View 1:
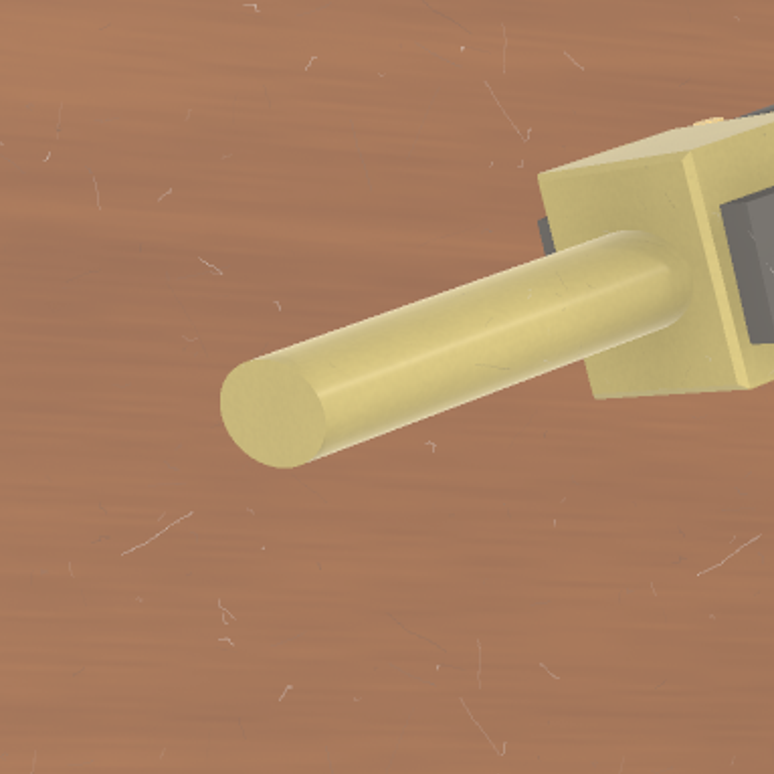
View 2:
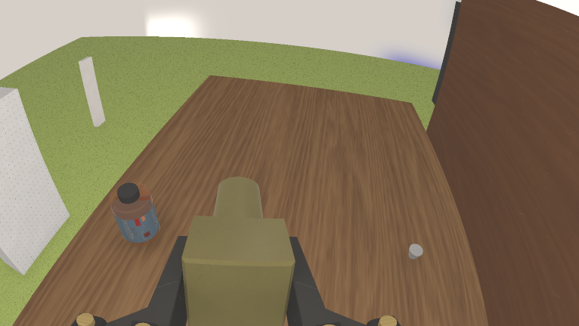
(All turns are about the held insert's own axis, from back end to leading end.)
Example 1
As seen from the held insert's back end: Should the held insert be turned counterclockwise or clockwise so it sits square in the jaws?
counterclockwise

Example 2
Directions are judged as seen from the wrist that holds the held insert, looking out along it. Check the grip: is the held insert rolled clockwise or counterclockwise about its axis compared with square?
clockwise
